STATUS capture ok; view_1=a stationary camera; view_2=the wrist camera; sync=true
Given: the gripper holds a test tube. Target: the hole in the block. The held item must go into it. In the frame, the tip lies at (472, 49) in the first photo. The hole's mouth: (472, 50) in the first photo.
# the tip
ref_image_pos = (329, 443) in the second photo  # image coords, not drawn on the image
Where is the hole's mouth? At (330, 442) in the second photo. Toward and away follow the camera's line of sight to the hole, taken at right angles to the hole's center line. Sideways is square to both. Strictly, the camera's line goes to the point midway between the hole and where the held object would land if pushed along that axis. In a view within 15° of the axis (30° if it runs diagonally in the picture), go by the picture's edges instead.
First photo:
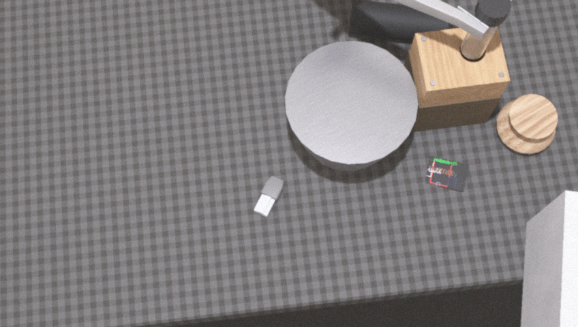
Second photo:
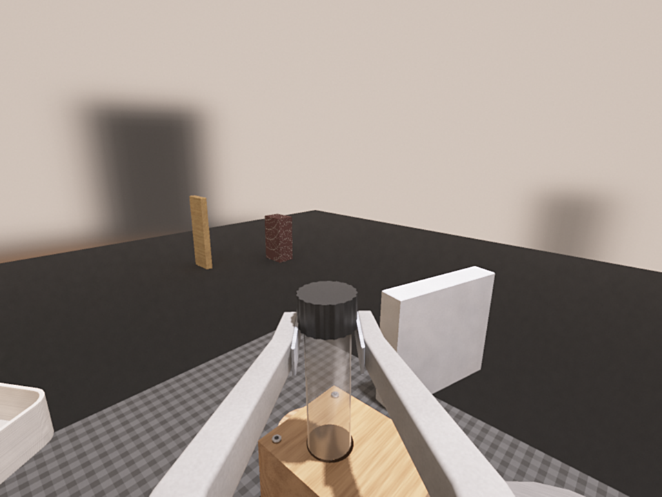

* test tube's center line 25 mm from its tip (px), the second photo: (328, 391)

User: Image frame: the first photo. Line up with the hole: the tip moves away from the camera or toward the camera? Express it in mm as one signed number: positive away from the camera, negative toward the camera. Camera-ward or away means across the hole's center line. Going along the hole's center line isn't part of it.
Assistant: -0.6
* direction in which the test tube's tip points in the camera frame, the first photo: [-0.01, 0.32, 0.95]

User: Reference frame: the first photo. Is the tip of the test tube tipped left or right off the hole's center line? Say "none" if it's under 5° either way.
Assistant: none

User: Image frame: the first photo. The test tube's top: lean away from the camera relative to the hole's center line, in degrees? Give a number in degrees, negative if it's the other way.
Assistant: 1.3
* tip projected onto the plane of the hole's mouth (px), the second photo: (329, 444)
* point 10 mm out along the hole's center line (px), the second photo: (330, 422)
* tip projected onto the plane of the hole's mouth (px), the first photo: (471, 49)

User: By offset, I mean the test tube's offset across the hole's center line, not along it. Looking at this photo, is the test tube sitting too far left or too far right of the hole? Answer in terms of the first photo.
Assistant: It's sitting too far left.

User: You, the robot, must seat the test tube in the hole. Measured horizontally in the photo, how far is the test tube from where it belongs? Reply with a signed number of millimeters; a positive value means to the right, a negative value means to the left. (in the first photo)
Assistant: -0.8 mm
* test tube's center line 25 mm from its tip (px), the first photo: (480, 33)
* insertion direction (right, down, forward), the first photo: [0.01, 0.30, 0.95]

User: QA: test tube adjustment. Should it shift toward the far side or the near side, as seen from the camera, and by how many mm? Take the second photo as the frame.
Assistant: Far side, 1.0 mm

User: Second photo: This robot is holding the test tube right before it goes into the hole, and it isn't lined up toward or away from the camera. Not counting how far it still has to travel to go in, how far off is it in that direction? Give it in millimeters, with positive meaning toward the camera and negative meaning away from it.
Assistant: +1.0 mm

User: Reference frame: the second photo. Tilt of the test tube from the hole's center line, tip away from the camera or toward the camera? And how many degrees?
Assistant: 0.4° toward
